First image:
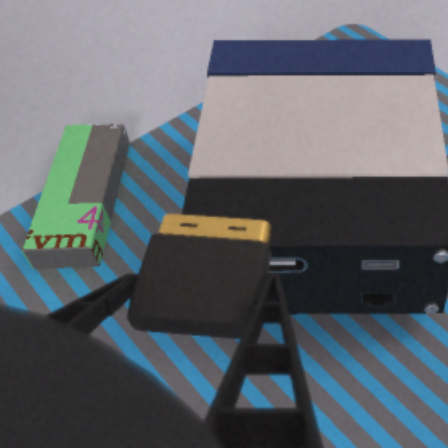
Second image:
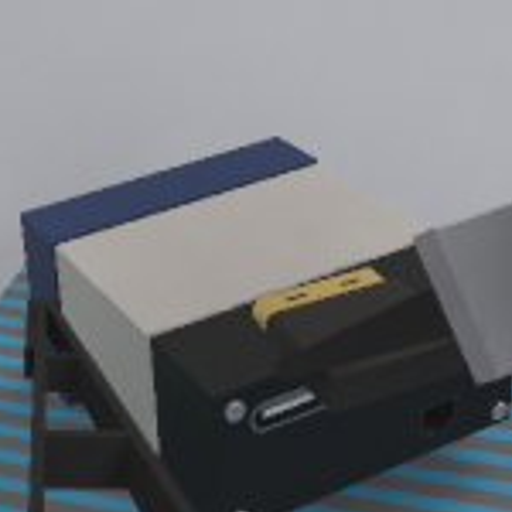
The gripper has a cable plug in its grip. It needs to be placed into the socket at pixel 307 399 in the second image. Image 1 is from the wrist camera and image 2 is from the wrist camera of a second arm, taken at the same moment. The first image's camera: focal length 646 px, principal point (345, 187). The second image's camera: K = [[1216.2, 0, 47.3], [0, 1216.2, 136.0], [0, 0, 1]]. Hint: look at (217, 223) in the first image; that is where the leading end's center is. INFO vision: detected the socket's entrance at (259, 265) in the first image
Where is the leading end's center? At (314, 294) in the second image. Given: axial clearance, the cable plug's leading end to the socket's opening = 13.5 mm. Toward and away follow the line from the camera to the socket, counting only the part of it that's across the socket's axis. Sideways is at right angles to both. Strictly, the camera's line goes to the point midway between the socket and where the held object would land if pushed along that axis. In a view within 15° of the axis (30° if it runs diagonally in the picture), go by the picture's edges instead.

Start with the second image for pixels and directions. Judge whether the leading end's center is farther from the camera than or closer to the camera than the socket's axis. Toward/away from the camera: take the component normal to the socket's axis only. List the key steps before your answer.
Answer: The second image: leading end at (314, 294), socket at (307, 399)
The first image: leading end at (217, 223), socket at (259, 265)
Let g be the gap along the axis, d the offset away from the second image's camera, and s the offset downward in the second image
s ≈ -21.8 mm
In the second image it looks -14.6 mm out along the axis: 0.75 g + 0.66 d + 0.03 s = -14.6
In the first image it looks -13.7 mm across the axis (right is positive): 0.76 d - 0.65 s = -13.7
Solving: g = 13.7 mm, d = -36.7 mm
Answer: Closer
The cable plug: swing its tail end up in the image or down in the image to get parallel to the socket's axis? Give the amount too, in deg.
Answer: 6° up
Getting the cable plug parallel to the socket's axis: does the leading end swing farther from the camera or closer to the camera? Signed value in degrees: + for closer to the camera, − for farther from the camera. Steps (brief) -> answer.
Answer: If it were straight, the cable plug would be seen about 46° from end-on
It's seen about 45° from end-on
Its tail end leans 46 - 45 = 1° closer to the camera, so its leading end points farther from the camera
Answer: 1
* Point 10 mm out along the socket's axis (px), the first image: (256, 288)
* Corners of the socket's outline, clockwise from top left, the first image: (212, 259), (304, 259), (304, 270), (215, 271)
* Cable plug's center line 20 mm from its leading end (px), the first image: (202, 280)
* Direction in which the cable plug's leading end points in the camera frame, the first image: [0.09, -0.78, 0.62]
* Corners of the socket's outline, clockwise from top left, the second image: (254, 409), (359, 368), (359, 390), (255, 432)
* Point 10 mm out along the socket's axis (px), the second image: (331, 419)
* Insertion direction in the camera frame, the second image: [-0.41, -0.33, 0.85]
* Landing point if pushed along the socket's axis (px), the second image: (281, 270)
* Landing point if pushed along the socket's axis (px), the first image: (222, 189)
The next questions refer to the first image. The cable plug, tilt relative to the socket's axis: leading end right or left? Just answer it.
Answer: Right
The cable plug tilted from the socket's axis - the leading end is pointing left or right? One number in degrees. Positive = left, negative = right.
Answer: -5
